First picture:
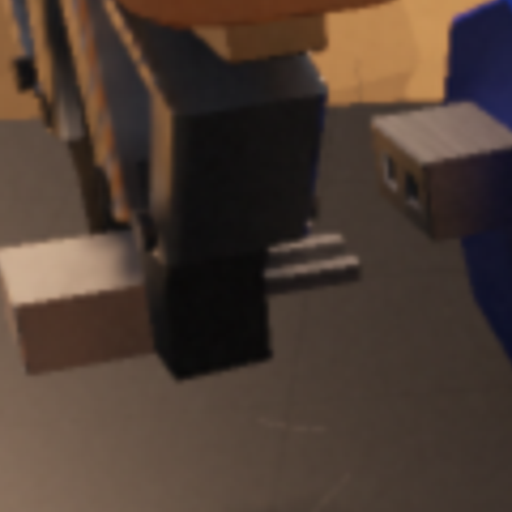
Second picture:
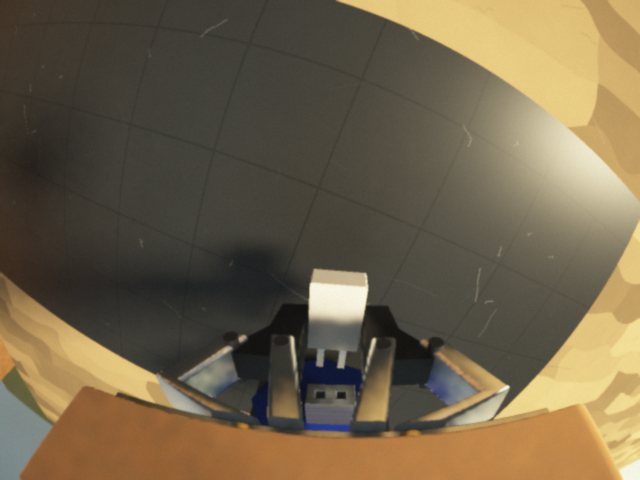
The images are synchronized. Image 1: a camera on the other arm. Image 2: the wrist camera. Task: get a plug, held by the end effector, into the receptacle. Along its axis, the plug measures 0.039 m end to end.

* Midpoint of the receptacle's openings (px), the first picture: [400, 179]
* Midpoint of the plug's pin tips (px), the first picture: [349, 256]
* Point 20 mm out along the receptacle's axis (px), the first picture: [240, 210]
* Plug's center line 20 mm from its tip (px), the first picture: [183, 283]
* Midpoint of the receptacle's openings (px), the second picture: [330, 394]
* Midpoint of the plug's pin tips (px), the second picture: [330, 364]
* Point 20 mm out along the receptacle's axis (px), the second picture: [330, 358]
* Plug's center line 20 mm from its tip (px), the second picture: [334, 326]
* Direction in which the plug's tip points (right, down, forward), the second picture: [-0.05, 0.91, 0.41]
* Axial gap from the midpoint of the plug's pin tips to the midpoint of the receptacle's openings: 8 mm
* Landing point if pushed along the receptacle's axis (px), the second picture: [330, 377]
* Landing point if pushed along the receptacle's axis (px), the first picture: [408, 244]
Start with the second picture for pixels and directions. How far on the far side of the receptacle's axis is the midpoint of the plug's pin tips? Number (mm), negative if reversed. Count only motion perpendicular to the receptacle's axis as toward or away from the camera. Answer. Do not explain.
+9
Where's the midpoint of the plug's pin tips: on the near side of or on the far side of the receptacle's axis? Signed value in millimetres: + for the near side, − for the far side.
-9
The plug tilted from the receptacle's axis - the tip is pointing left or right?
Left
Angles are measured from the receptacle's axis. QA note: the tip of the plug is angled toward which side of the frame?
Left
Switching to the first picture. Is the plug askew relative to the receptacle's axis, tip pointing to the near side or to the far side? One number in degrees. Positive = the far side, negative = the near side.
-4
